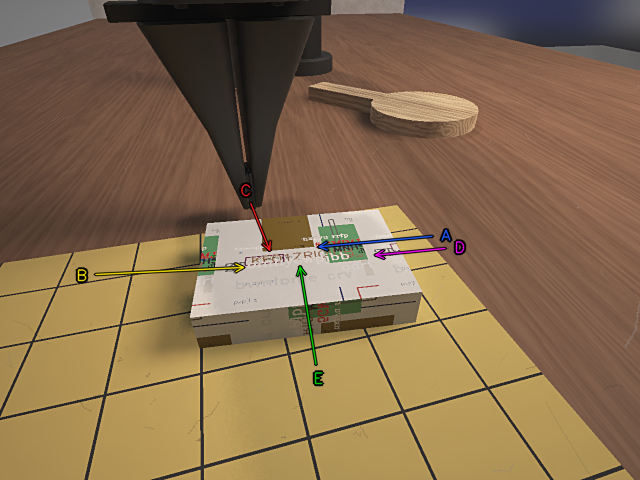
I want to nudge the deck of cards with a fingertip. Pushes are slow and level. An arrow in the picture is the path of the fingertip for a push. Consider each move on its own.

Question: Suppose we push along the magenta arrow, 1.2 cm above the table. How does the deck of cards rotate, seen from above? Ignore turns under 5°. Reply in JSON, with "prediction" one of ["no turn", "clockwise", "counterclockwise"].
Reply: {"prediction": "no turn"}

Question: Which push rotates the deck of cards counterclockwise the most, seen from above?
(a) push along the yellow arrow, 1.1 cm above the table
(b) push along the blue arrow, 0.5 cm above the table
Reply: (b)
